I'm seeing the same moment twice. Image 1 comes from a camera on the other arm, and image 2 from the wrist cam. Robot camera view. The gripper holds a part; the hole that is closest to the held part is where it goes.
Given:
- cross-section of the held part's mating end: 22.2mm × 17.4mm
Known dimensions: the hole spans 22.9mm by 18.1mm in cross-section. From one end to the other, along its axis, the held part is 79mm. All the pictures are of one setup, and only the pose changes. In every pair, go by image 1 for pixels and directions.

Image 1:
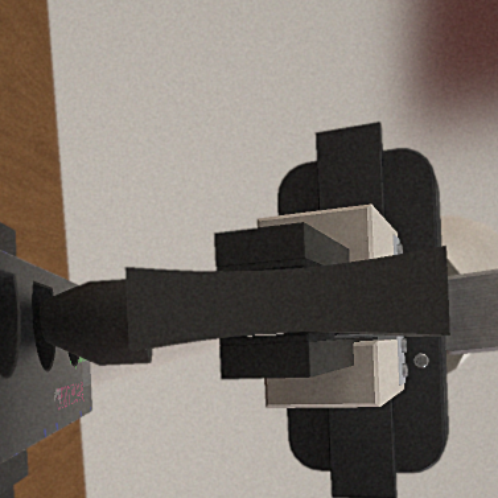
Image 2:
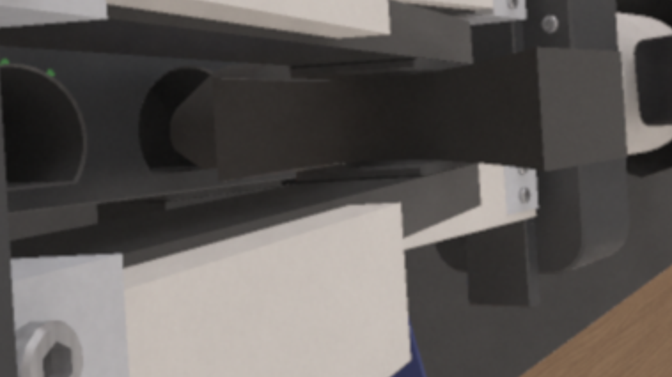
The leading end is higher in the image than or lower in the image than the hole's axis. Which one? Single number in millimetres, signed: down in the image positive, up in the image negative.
0.0
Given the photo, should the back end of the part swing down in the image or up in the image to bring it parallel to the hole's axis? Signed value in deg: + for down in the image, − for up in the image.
0

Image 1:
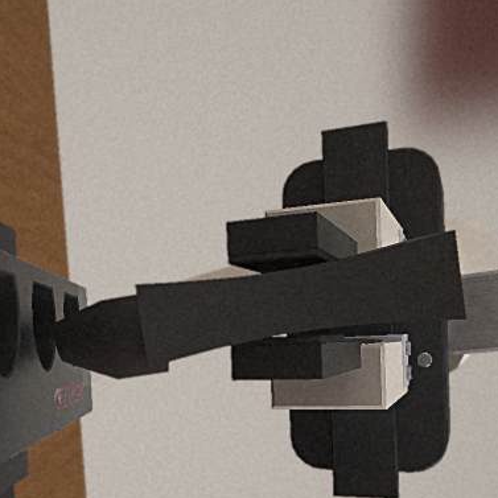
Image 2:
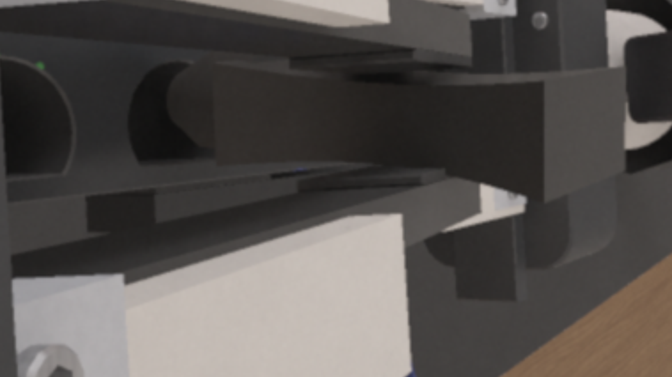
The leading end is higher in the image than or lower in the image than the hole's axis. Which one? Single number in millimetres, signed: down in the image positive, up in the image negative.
4.4
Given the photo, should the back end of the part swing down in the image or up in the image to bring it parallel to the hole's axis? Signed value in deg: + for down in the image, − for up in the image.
6

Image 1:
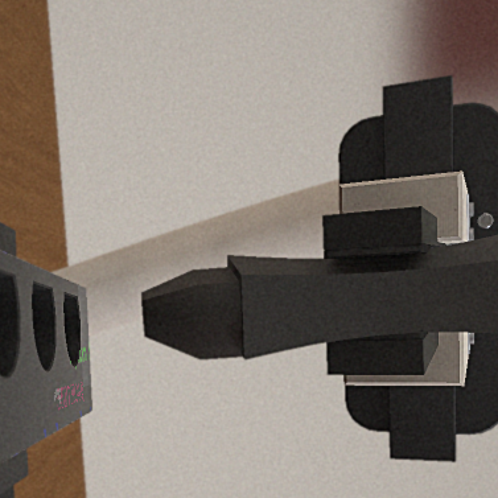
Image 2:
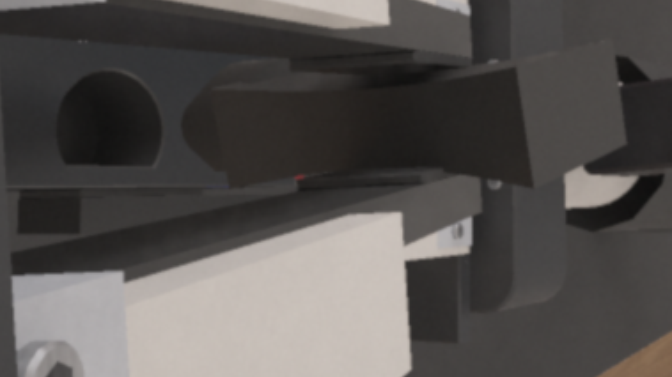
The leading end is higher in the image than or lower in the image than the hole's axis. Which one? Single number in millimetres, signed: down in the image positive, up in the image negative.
-0.1
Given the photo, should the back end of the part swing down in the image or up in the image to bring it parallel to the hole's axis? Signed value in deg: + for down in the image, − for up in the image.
1

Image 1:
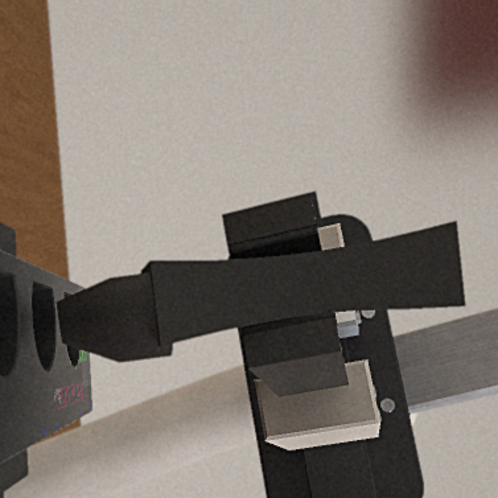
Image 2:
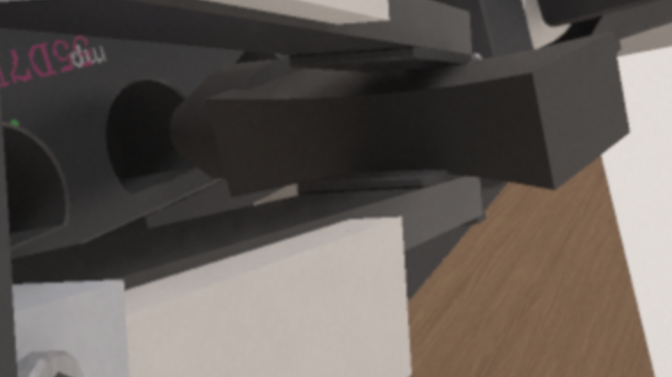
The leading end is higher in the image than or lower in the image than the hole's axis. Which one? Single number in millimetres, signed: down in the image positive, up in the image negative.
0.2
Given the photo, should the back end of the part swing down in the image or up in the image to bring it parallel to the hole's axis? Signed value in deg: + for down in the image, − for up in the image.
4

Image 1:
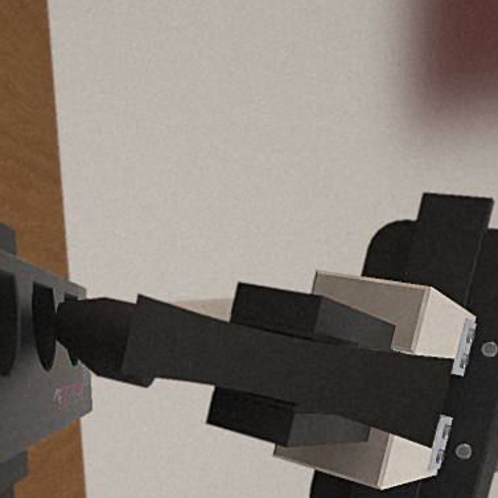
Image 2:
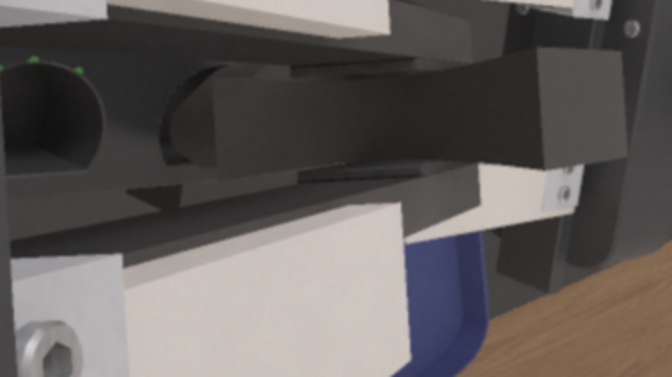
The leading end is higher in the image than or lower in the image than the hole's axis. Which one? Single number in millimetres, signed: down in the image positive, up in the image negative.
0.3
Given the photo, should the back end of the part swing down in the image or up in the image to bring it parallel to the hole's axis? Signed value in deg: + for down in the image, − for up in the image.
-15
